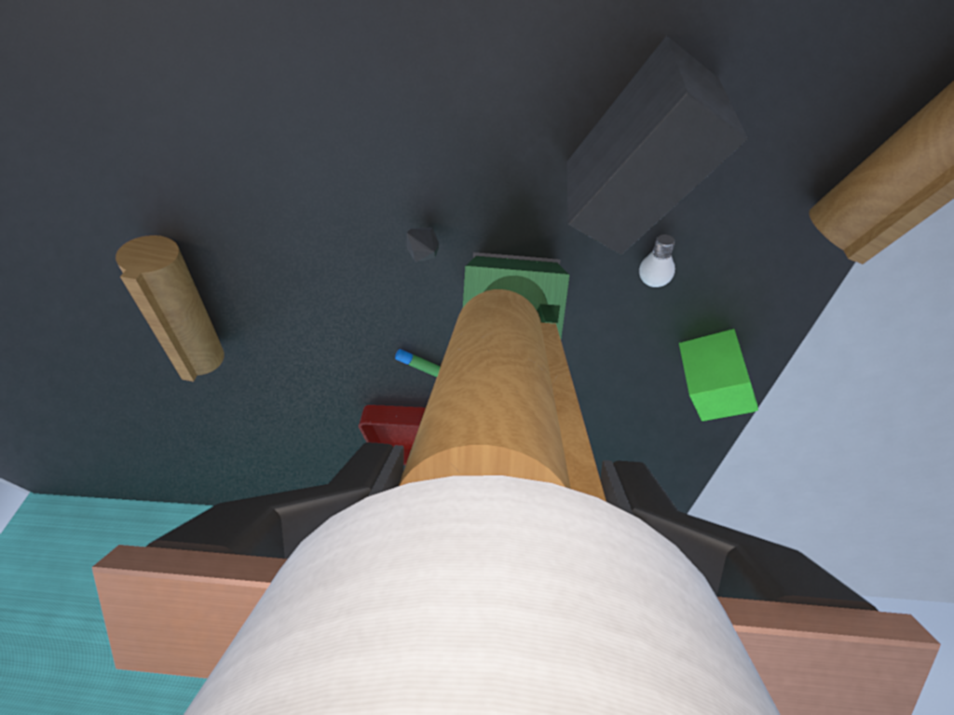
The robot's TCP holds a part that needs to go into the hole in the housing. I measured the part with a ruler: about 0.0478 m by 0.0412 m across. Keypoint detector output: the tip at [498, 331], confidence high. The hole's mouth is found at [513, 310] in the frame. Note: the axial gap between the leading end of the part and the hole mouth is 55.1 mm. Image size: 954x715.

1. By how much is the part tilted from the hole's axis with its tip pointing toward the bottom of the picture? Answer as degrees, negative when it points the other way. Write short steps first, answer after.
Tip at [498, 331]
50 mm back along its center line: [495, 372]
If it were straight, that would be at [494, 361]
The difference has a component of 11.7 px toward the bottom of the picture
At about 2.47 px/mm, that's 11.7 / 2.47 = 4.7 mm
Its tail end leans asin(4.7 / 50) = 5° that way, so its tip points toward the top of the picture
=> -5

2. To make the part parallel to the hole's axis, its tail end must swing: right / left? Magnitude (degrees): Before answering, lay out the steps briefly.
Tip at [498, 331]
50 mm back along its center line: [495, 372]
If it were straight, that would be at [494, 361]
The difference has a component of 0.8 px right
At about 2.59 px/mm, that's 0.8 / 2.59 = 0.3 mm
Its tail end leans asin(0.3 / 50) = 0° that way
=> 0 degrees
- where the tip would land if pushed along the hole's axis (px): [501, 309]
